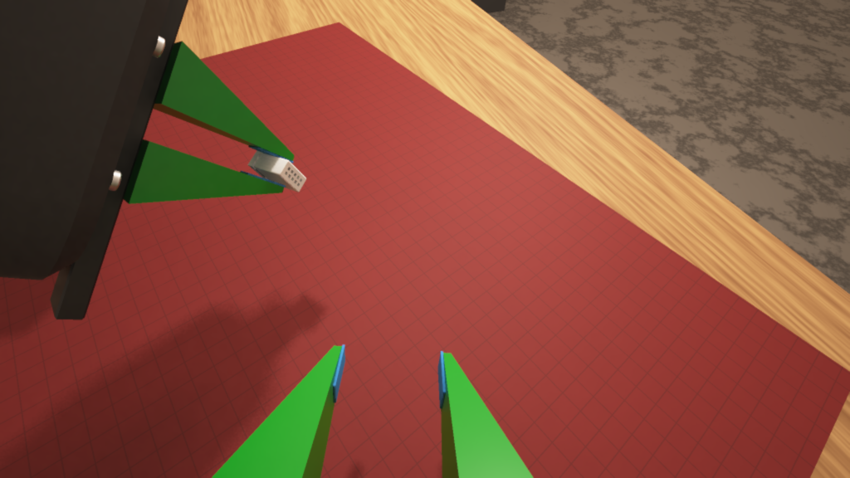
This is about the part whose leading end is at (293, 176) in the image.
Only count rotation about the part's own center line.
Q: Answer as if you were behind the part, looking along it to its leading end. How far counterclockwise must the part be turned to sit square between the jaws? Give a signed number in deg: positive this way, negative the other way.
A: -16.9
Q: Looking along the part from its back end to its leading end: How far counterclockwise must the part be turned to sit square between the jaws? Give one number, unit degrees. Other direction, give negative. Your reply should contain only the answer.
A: -16.9
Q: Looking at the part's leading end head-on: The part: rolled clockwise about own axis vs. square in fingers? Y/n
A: yes
